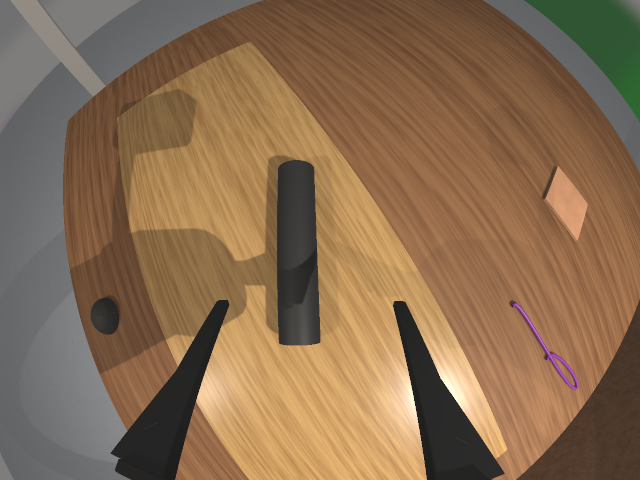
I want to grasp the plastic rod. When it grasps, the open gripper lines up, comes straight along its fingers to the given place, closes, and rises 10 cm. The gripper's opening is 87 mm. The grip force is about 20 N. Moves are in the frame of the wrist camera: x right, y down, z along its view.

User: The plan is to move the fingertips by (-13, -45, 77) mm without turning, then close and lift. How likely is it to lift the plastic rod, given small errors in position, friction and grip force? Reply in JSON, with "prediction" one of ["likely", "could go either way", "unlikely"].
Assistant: {"prediction": "likely"}
